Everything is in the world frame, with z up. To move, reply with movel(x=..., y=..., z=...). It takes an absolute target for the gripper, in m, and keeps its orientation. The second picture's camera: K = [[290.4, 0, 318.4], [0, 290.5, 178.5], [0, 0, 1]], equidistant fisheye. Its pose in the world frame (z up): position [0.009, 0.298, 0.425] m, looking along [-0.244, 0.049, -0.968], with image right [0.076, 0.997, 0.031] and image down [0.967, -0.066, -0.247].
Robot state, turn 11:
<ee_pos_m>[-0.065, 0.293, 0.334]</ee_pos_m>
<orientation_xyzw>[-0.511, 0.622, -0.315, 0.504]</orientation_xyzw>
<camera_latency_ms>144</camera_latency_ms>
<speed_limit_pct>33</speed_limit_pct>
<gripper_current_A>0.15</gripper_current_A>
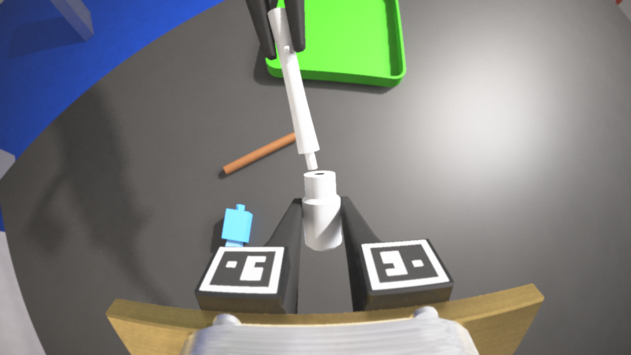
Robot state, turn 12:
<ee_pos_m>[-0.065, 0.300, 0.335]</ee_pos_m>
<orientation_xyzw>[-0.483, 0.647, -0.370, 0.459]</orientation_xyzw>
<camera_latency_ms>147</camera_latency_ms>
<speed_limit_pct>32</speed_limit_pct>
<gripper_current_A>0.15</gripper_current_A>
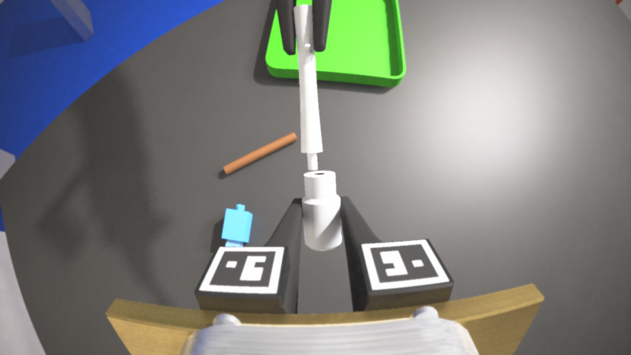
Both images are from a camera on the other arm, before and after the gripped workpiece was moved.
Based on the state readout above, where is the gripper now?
[-0.065, 0.300, 0.335]
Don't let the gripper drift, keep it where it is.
movel(x=-0.065, y=0.300, z=0.335)
